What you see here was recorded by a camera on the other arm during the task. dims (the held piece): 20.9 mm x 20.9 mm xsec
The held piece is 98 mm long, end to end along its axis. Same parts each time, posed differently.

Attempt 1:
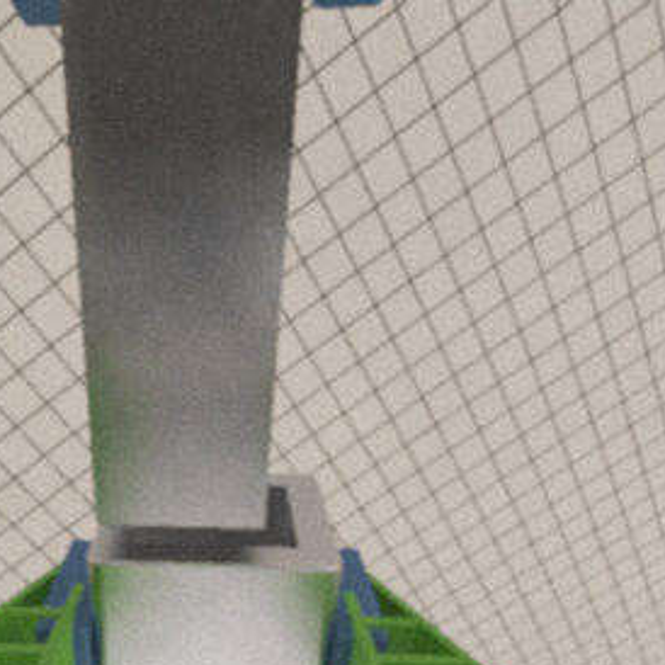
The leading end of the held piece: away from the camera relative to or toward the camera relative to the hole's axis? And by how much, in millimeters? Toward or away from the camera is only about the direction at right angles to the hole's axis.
Toward, 1.3 mm
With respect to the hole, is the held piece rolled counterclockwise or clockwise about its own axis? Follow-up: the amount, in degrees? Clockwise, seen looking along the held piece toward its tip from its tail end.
Counterclockwise, 1°
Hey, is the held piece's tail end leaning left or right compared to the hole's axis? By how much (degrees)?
0°

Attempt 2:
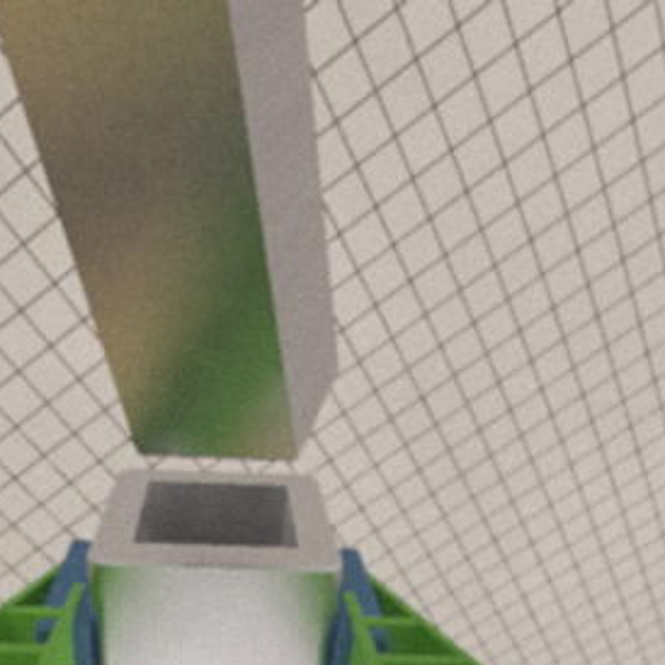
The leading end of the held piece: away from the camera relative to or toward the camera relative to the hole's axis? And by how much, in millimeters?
Toward, 1.1 mm
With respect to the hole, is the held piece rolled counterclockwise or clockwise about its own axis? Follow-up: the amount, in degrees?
Clockwise, 21°
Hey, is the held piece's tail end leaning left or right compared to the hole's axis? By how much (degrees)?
Left, 13°

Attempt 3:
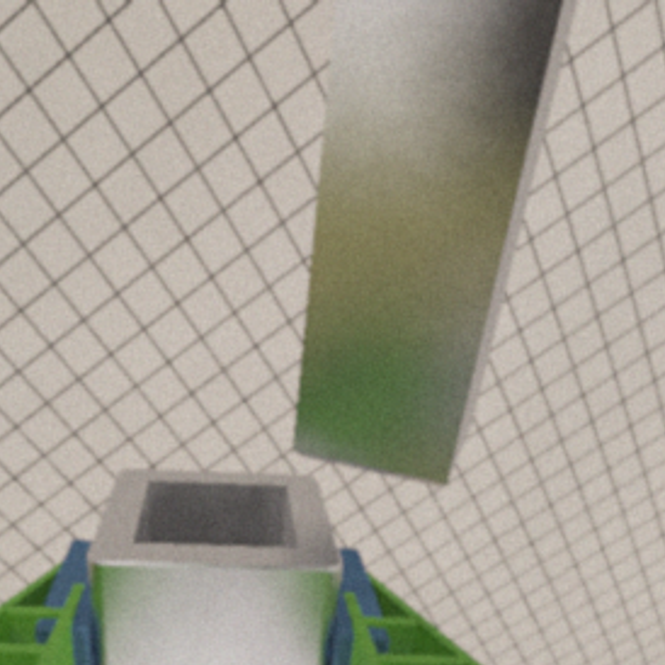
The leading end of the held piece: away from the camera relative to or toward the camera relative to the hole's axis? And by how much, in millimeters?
Away, 8.7 mm
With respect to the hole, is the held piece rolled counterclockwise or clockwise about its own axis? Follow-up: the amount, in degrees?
Clockwise, 24°
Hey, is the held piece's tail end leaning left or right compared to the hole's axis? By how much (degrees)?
Right, 1°

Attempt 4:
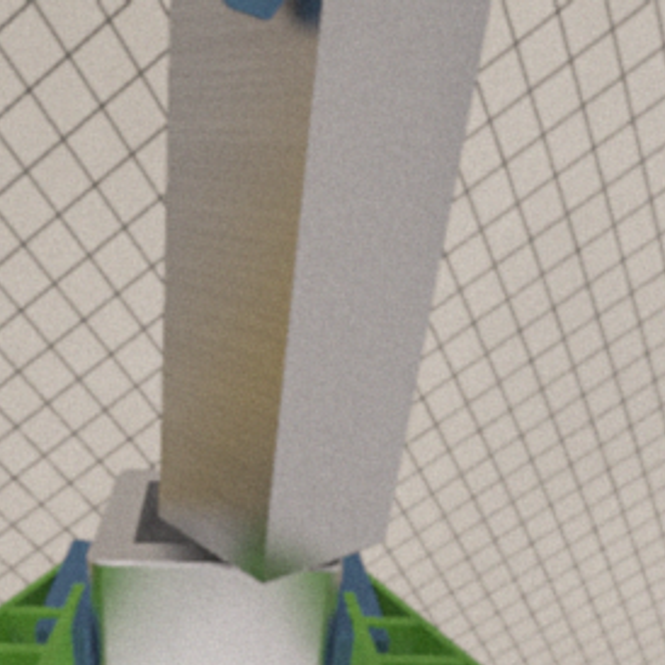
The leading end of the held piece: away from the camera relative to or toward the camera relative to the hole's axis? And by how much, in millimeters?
Toward, 8.3 mm
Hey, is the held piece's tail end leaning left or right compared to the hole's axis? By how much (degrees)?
Right, 2°

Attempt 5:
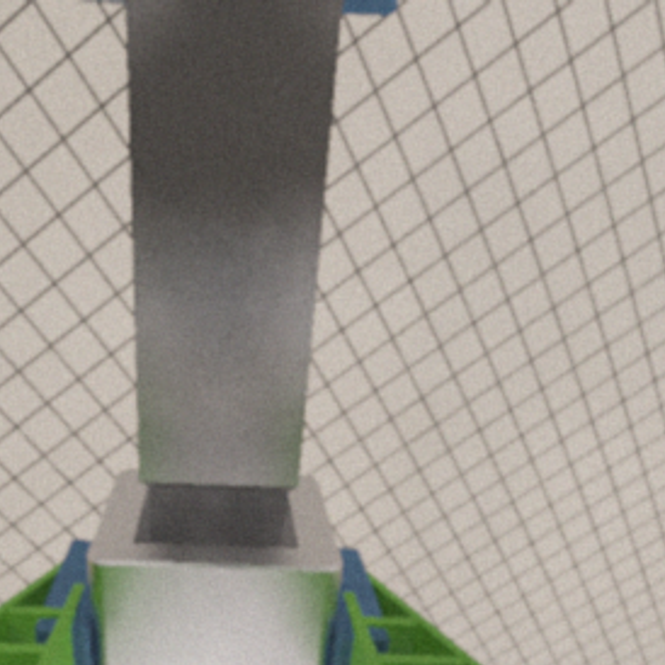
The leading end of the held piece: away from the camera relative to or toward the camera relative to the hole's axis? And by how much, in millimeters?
Away, 5.1 mm
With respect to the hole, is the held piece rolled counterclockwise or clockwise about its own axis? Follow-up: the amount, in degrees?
0°
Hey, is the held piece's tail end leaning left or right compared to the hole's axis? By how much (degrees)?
0°

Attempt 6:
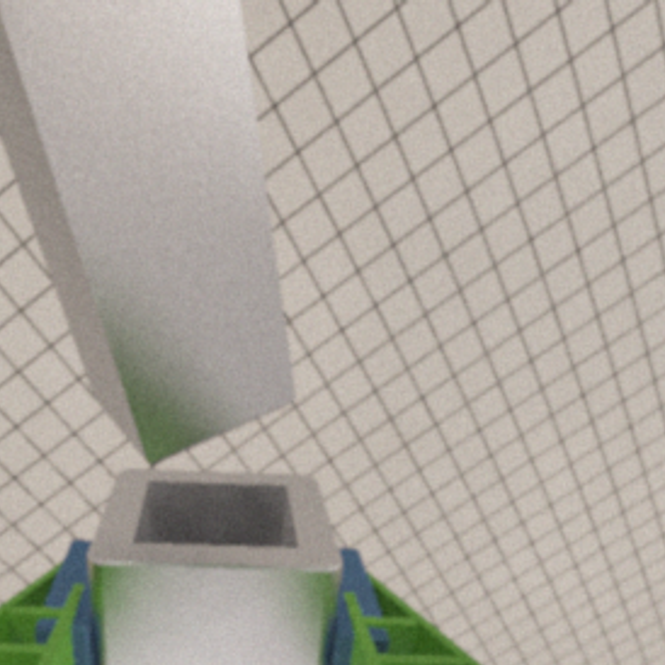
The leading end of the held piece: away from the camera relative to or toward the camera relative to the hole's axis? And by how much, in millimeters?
Away, 3.2 mm
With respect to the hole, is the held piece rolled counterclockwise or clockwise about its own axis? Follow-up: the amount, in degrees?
Counterclockwise, 26°
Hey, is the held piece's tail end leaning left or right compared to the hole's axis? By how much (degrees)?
Left, 13°
